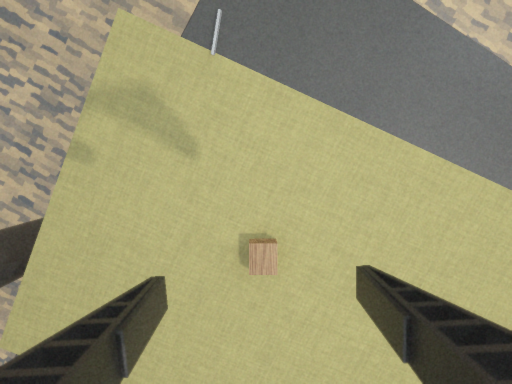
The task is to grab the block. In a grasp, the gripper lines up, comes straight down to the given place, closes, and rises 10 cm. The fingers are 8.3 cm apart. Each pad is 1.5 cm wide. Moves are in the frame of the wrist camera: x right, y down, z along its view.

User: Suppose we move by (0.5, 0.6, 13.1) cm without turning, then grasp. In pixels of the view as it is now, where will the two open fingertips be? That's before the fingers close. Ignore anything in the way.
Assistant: (218, 246) and (308, 241)

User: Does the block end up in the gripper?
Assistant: No.
